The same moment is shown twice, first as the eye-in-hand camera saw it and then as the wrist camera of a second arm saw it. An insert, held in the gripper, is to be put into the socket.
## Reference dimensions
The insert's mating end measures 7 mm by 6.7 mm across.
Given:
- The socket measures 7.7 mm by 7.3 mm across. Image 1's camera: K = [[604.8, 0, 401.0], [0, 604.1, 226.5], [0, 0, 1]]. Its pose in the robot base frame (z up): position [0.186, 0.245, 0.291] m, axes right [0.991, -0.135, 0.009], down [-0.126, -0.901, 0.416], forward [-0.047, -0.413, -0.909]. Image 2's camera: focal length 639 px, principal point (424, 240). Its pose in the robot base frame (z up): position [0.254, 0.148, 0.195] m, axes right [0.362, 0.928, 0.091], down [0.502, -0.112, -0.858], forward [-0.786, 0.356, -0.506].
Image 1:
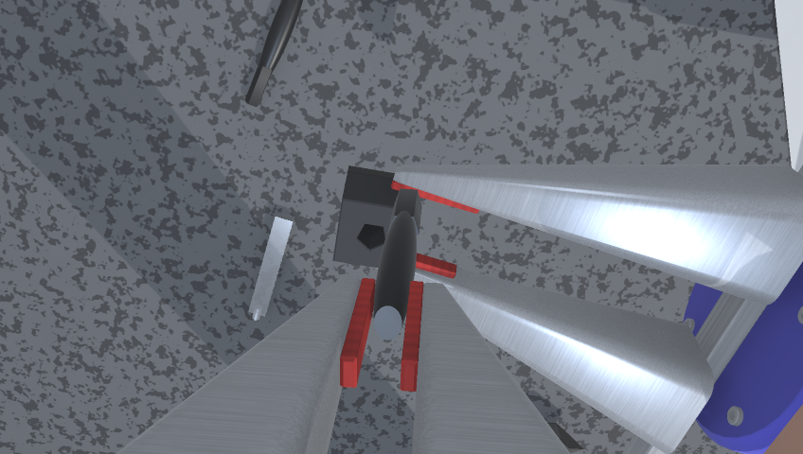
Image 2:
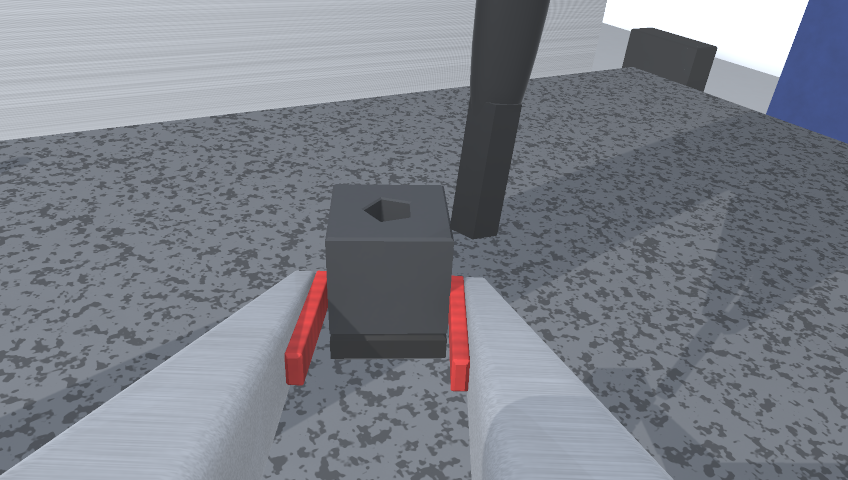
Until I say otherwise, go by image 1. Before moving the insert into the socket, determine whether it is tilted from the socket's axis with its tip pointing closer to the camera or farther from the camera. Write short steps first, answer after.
If it were straight, the insert would be seen about 25° from end-on
It's seen about 19° from end-on
Its tail end leans 25 - 19 = 6° closer to the camera, so its tip points farther from the camera
=> Farther
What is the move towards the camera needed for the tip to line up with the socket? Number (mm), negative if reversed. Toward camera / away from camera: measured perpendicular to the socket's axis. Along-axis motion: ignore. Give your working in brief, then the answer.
Image 1: tip at (408, 199), socket at (371, 236)
Image 2: tip at (473, 229), socket at (389, 209)
Let g be the gap along the axis, d the offset away from image 1's camera, and s the offset to the right in image 1
s ≈ 9.0 mm
In image 1 it looks -10.0 mm out along the axis: 0.48 g + 0.88 d - 0.05 s = -10.0
In image 2 it looks -2.8 mm out along the axis: 0.88 g - 0.07 d - 0.46 s = -2.8
Solving: g = 0.6 mm, d = -11.2 mm
=> -11.2
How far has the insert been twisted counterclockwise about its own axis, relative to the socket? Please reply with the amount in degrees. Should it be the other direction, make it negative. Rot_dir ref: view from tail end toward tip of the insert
9
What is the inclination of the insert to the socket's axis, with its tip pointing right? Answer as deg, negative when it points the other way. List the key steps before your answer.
Tip at (408, 199)
50 mm back along its center line: (392, 293)
If it were straight, that would be at (411, 318)
The difference has a component of 19.8 px left
At about 5.68 px/mm, that's 19.8 / 5.68 = 3.5 mm
Its tail end leans asin(3.5 / 50) = 4° that way, so its tip points right
=> 4
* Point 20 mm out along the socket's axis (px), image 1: (368, 277)
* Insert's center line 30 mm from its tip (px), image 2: (510, 17)
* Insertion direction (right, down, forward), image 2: [-0.04, 0.86, 0.51]
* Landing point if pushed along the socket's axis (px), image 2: (473, 232)
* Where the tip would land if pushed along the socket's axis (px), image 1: (408, 198)
